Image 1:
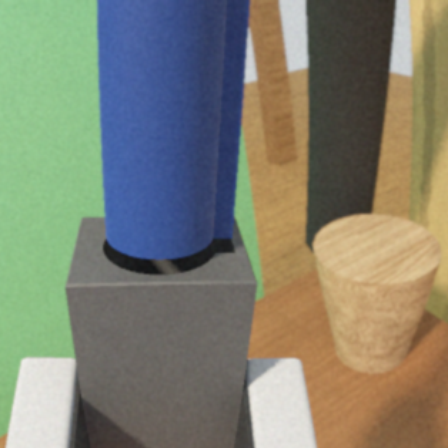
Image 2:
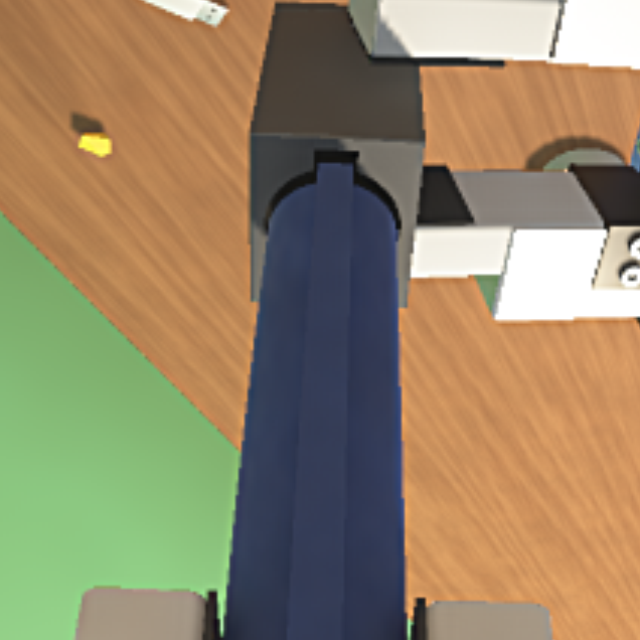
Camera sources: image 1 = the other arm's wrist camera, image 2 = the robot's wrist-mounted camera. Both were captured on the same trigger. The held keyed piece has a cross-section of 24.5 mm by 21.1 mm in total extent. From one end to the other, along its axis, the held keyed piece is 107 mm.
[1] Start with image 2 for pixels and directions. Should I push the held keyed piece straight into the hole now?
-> Yes. It's lined up and straight, so push it straight in.
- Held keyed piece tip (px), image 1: (159, 231)
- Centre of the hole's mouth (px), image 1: (159, 244)
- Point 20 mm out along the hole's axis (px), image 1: (160, 149)
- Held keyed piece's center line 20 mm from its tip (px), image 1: (160, 134)
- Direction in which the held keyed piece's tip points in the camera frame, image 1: [-0.03, 0.77, 0.64]
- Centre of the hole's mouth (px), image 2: (332, 225)
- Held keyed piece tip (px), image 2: (332, 235)
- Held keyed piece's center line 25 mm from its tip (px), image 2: (327, 331)
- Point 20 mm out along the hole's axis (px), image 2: (328, 298)
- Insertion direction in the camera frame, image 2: [-0.01, -0.79, 0.61]
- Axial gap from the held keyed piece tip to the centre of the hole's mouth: 3 mm
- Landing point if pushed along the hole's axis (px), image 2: (332, 225)
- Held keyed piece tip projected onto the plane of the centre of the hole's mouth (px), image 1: (159, 244)
